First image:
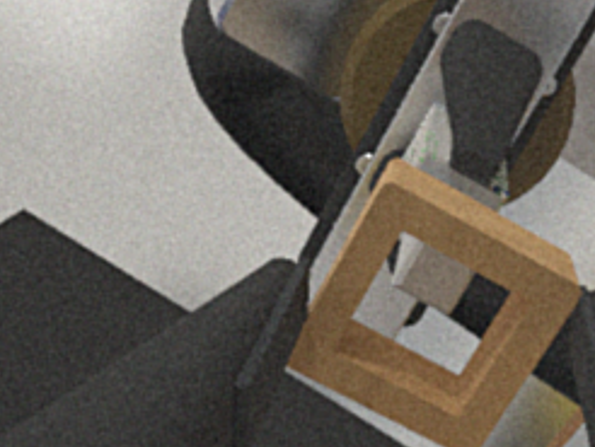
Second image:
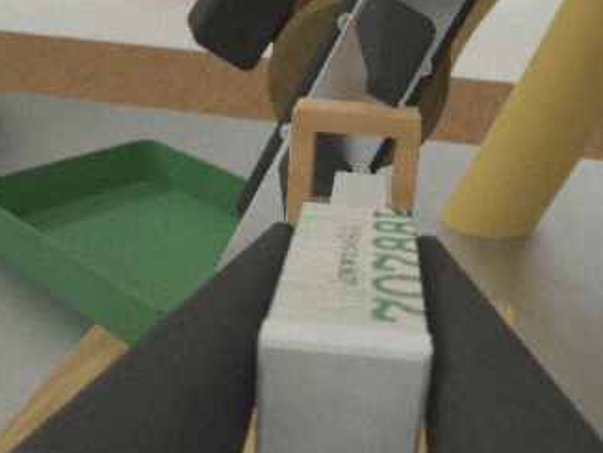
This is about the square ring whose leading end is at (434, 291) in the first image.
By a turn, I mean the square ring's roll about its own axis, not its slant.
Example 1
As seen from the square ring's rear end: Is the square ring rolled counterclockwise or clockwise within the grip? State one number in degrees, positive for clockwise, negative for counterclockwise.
24
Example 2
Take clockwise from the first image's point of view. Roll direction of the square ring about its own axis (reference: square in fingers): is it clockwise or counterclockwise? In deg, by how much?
Clockwise, 24 degrees
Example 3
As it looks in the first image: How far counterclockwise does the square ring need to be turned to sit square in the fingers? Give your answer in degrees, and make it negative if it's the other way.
24
